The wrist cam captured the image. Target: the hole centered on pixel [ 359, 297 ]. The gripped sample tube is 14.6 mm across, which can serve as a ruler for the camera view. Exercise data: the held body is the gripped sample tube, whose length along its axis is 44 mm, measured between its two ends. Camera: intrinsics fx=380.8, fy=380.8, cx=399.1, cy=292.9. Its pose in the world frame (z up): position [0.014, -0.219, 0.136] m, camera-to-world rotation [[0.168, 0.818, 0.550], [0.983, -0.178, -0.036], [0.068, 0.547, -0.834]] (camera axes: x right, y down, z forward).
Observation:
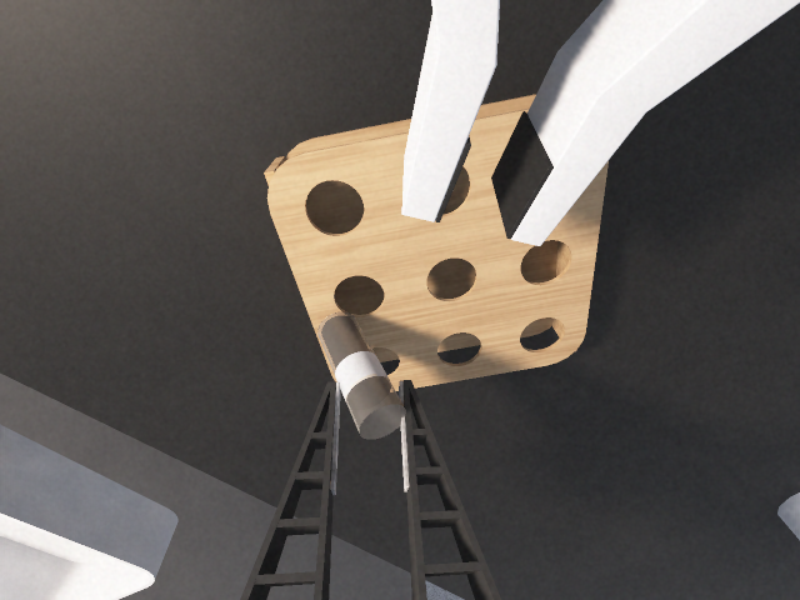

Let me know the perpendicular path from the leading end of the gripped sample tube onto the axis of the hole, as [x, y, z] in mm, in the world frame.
[-8.2, 10.2, 0.0]

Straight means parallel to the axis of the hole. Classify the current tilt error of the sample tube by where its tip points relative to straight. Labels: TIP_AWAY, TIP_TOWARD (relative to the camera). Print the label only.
TIP_TOWARD

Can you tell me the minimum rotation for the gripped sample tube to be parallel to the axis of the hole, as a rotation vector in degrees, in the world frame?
[20, -8, 0]

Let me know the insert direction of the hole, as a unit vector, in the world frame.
[0.00, 0.00, -1.00]

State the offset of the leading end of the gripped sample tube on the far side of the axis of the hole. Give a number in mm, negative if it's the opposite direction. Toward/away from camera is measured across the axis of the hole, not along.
+11

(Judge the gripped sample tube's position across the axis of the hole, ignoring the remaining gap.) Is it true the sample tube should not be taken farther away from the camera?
Yes

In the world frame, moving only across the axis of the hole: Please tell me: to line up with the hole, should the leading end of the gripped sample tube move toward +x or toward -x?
-x

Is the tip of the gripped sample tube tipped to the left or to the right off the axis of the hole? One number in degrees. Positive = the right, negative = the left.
-21

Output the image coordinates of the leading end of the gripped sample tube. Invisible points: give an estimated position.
[336, 326]

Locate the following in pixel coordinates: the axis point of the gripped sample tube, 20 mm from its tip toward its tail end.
[355, 364]

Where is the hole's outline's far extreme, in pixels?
[357, 317]

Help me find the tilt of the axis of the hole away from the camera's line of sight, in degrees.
34

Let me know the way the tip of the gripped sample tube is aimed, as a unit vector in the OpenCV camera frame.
[-0.42, -0.56, 0.71]

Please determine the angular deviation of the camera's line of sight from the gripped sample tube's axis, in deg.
44

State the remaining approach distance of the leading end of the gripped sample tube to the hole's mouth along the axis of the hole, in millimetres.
4 mm

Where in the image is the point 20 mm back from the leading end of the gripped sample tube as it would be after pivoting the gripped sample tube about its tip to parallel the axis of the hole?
[332, 364]

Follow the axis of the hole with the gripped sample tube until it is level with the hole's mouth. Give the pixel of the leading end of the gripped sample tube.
[337, 319]

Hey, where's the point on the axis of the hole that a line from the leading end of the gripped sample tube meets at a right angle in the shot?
[359, 303]
